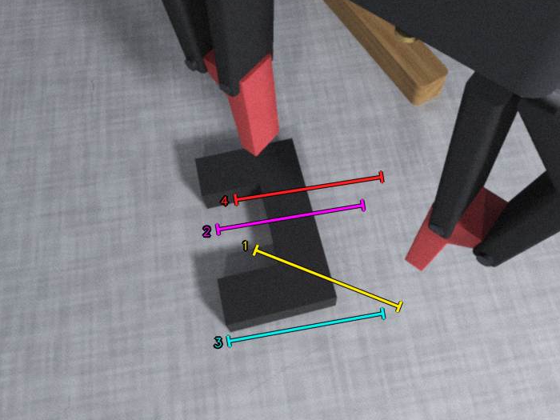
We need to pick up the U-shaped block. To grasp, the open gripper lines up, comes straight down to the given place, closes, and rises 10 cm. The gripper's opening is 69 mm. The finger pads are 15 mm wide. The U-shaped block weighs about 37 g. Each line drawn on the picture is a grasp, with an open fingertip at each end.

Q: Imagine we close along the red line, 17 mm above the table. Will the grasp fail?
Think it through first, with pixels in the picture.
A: Open fingertips: [235, 199] and [381, 177]
Way in: clear.
Between the pads: nothing. They close 3 mm short of it.
Answer: Yes.
